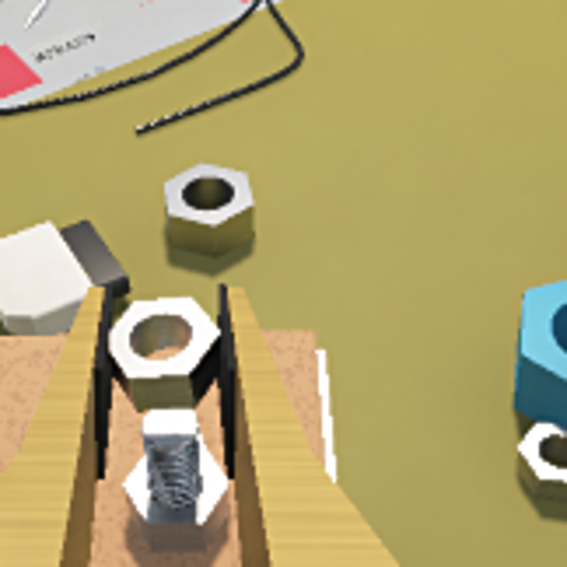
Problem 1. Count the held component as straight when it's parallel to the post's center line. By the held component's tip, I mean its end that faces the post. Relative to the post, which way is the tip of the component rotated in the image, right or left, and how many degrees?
Right, 4 degrees
